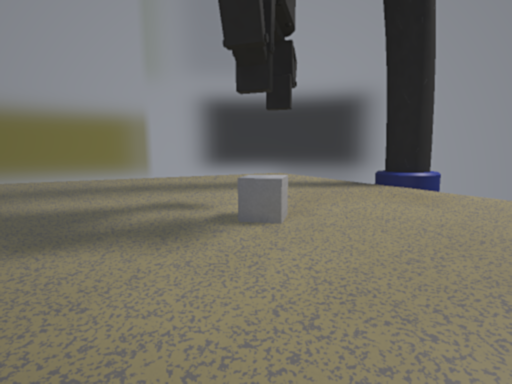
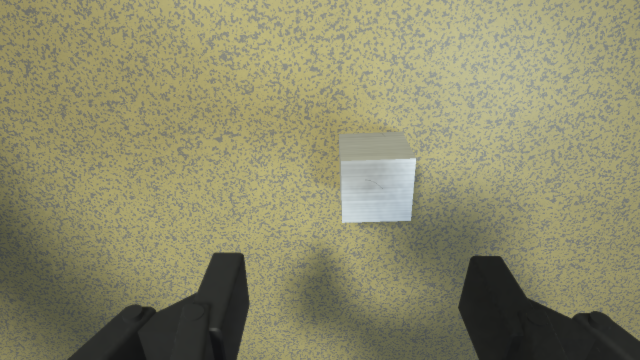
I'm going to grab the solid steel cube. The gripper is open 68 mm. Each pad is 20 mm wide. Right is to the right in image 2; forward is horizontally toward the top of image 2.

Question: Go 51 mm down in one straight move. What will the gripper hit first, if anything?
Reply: Nothing
